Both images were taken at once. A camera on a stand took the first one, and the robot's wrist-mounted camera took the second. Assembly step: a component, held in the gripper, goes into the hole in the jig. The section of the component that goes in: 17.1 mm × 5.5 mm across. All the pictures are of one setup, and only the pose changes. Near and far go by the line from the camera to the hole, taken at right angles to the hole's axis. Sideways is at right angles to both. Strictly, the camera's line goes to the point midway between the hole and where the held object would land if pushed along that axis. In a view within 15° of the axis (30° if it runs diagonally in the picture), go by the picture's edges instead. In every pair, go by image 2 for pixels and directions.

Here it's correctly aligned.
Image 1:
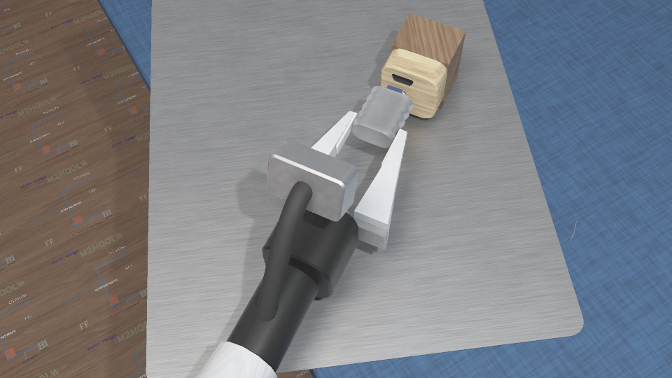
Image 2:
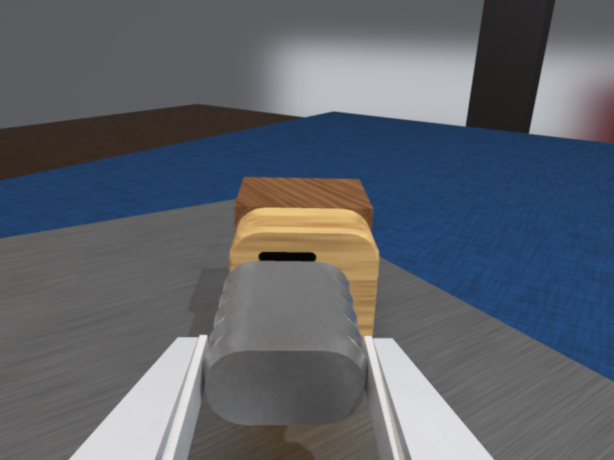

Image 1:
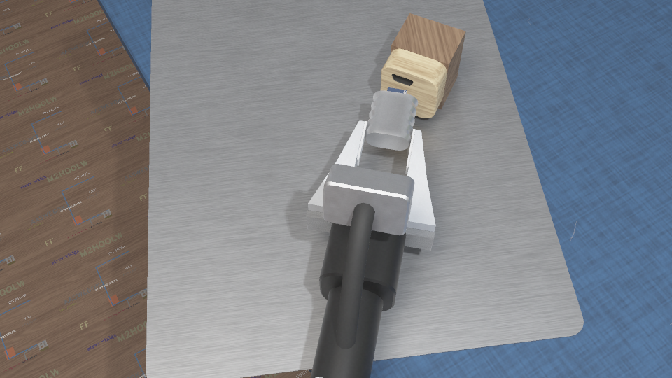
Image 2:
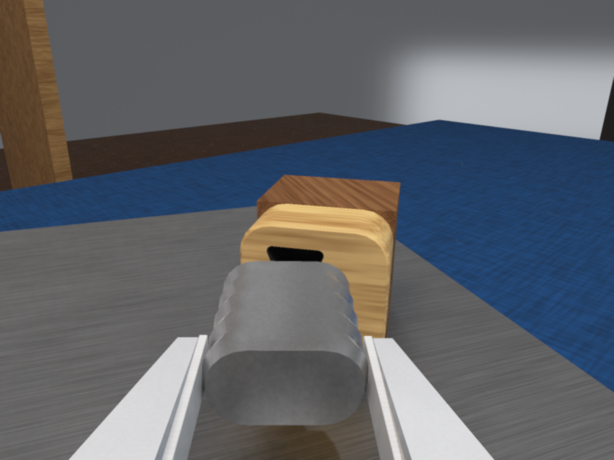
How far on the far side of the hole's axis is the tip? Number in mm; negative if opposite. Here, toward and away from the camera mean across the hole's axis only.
+1.7

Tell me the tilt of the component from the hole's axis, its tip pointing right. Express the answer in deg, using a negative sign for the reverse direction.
-13

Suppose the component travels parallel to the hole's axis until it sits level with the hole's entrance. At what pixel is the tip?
[294, 264]

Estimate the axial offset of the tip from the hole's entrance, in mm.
10.7 mm

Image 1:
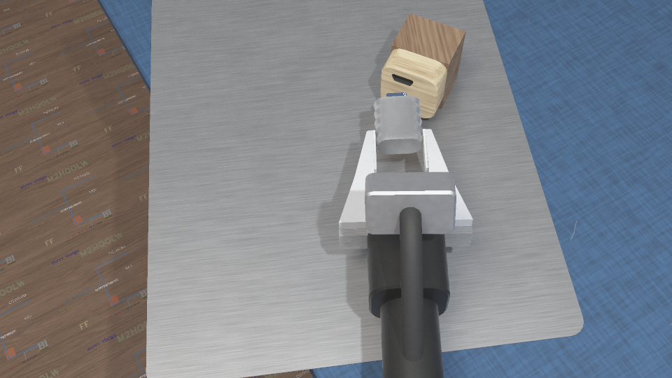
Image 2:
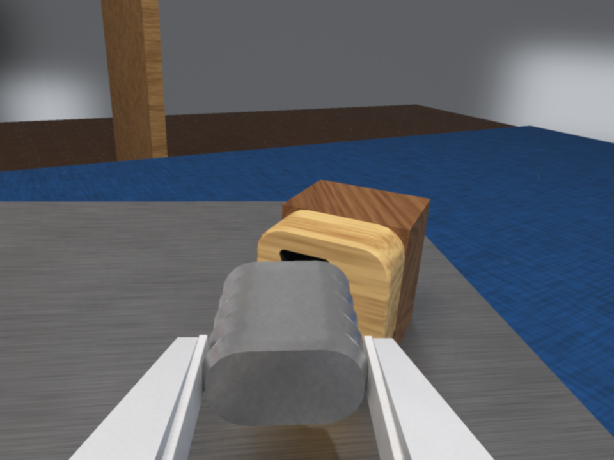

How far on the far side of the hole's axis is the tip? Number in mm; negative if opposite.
-5.4

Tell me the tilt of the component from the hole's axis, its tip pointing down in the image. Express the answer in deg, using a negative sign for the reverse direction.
-19

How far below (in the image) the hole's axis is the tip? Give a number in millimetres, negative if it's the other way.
-0.7

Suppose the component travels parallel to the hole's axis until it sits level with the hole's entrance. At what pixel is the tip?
[311, 254]

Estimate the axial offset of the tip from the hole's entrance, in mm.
20.1 mm

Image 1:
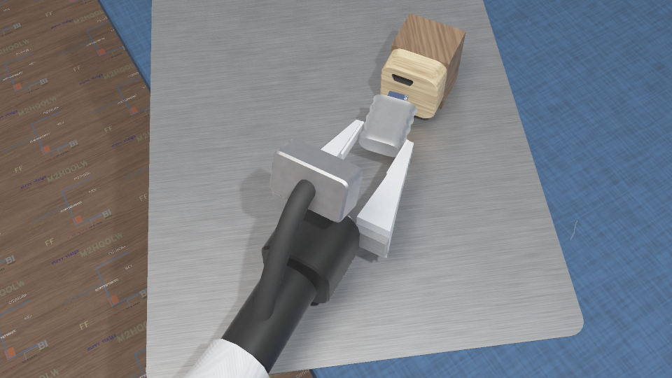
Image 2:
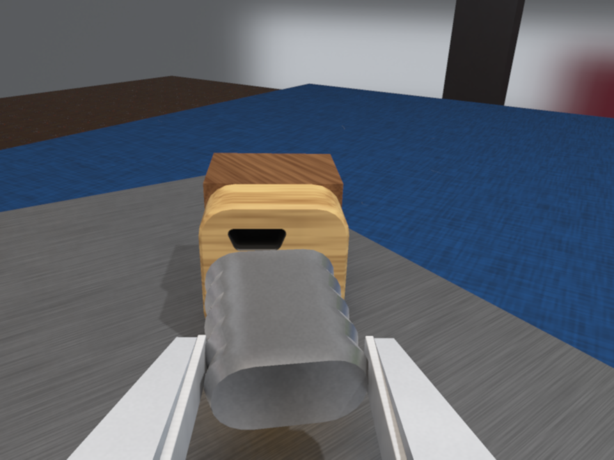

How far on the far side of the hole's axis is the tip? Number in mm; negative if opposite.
-0.3

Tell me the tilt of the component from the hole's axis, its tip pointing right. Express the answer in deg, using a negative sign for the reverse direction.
-6

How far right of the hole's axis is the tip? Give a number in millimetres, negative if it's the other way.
+3.4

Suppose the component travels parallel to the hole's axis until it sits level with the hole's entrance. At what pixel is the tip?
[267, 239]

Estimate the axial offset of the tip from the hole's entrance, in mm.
15.9 mm

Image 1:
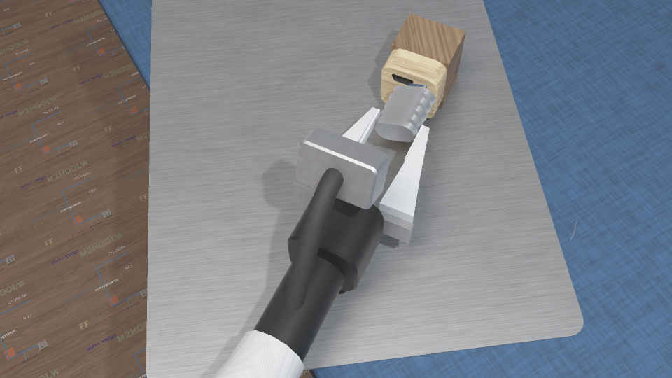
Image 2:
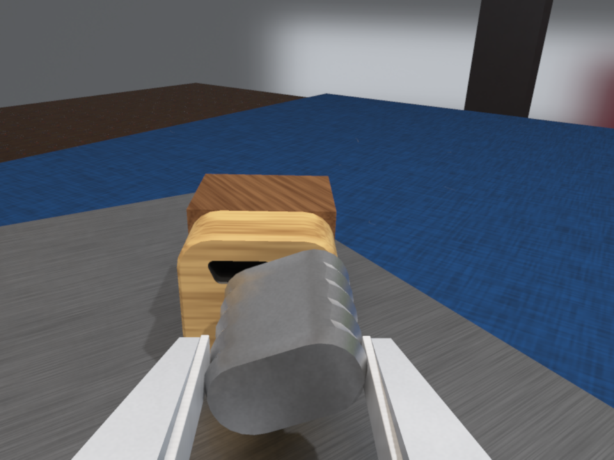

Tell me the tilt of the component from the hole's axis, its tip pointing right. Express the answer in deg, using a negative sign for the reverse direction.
0

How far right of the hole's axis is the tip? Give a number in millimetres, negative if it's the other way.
+15.3

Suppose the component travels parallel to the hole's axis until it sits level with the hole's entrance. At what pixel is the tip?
[287, 273]

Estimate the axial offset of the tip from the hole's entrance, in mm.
0.2 mm

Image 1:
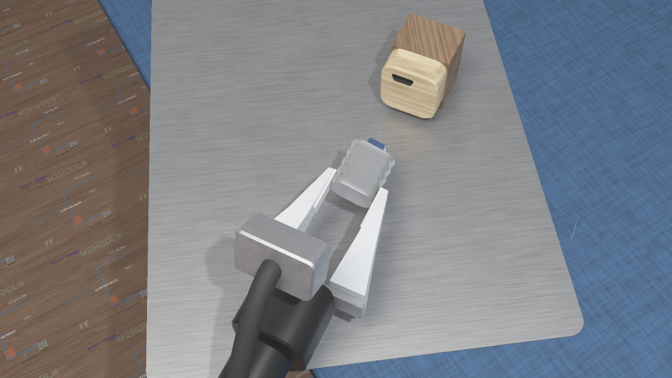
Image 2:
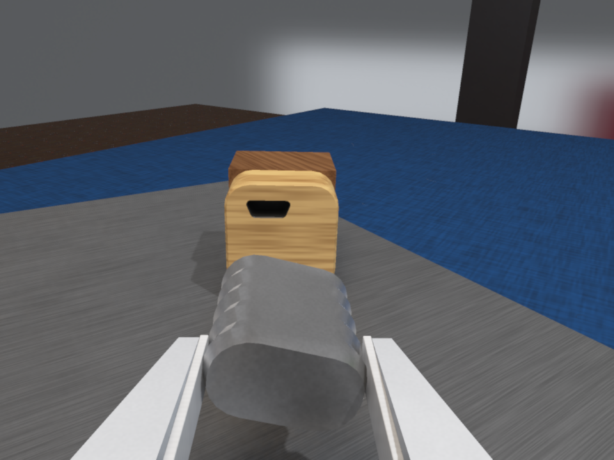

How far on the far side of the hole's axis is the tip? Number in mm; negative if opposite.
-0.8

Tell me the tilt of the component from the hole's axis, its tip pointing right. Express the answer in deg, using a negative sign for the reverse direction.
-1

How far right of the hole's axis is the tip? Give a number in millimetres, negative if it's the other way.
+7.8

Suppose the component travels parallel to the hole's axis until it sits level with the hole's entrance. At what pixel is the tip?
[285, 208]

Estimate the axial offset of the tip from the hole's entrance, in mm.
69.1 mm
